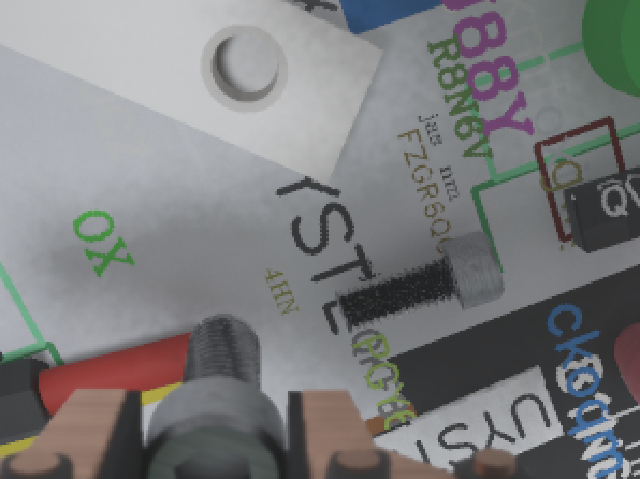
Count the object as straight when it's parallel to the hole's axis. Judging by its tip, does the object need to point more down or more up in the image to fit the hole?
down

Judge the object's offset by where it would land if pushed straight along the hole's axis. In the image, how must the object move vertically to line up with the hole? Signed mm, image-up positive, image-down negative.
+39.5 mm

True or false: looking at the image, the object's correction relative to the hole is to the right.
True
